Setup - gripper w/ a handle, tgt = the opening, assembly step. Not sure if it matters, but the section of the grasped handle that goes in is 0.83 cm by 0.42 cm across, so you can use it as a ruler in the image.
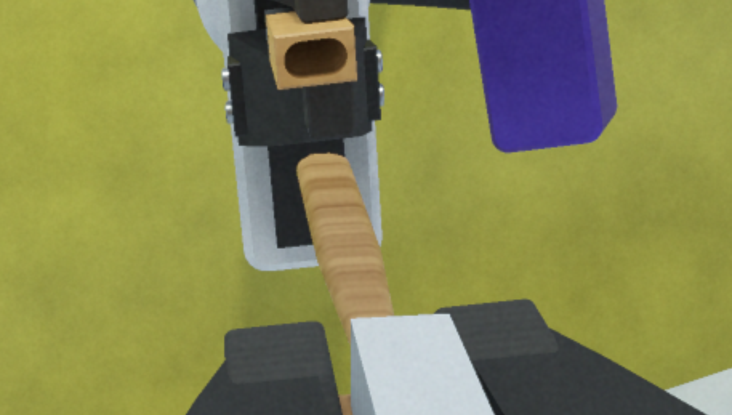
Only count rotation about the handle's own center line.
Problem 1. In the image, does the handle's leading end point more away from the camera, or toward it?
Away
